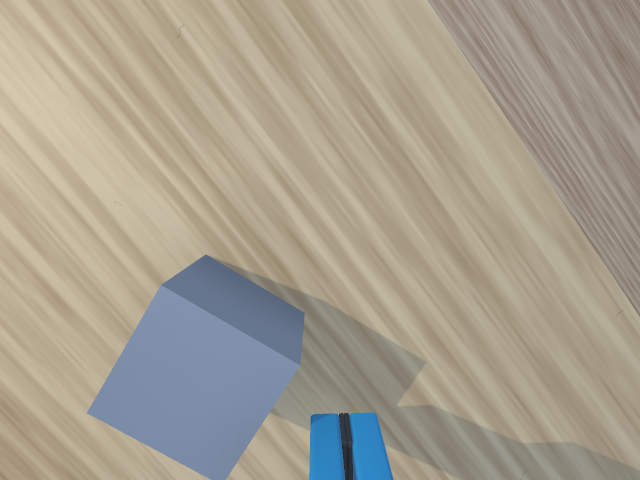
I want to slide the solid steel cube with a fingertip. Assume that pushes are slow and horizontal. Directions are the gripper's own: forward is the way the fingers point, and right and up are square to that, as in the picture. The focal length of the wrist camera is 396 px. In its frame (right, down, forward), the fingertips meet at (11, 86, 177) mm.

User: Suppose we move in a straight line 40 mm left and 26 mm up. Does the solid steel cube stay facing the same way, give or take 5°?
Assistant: Yes.

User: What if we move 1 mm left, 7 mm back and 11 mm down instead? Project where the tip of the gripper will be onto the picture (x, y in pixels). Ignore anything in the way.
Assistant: (343, 466)

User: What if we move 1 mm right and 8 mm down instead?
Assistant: (347, 448)

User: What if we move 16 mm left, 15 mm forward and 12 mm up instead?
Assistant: (308, 391)
